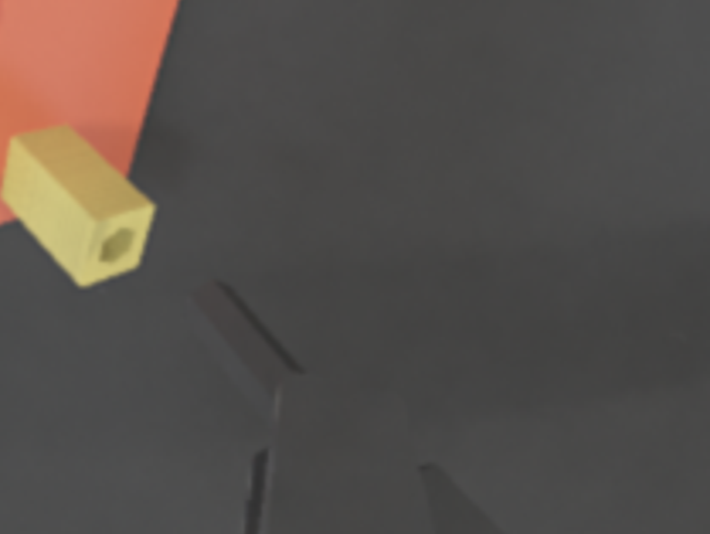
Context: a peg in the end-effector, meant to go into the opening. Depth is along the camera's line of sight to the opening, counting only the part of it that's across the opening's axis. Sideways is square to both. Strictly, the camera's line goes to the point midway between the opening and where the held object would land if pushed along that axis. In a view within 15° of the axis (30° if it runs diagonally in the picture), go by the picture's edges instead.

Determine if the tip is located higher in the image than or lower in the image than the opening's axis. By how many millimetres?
3.5 mm higher
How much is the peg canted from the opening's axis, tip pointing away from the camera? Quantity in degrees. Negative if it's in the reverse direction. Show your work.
If it were straight, the peg would be seen about 65° from end-on
It's seen about 51° from end-on
Its rear end leans 65 - 51 = 14° toward the camera, so its tip points away from the camera
Answer: 14
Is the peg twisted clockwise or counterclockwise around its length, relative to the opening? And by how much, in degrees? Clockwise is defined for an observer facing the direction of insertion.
Hard to tell from this view: probably between 8 deg clockwise and 20 deg counterclockwise. I'd look again from closer, or from another side.
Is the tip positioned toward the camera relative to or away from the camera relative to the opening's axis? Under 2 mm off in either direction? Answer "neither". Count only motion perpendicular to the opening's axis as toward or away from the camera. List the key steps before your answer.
Tip at (207, 301), opening at (117, 245)
Gap along the axis ≈ 25.8 mm
Pushed straight in, it lands at (97, 196)
Its miss has a component of 48.1 px toward the camera
Scale that way ≈ 3.4 px/mm
Offset = 48.1 / 3.4 = 14.1 mm
Answer: Toward
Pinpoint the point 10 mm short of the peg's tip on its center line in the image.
(244, 347)
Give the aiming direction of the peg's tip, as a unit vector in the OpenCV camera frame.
[-0.58, -0.50, 0.64]
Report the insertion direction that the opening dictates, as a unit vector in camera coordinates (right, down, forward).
[-0.72, -0.55, 0.42]
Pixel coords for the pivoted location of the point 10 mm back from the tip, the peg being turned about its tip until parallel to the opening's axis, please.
(256, 347)
